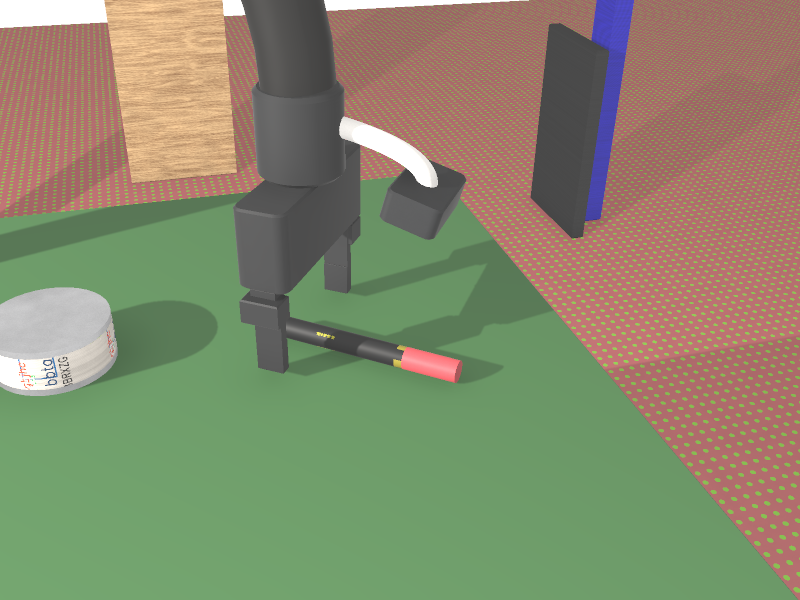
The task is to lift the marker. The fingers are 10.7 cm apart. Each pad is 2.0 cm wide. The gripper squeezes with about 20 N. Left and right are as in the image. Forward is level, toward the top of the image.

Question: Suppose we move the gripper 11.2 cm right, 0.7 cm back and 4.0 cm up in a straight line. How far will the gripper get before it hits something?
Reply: All the way
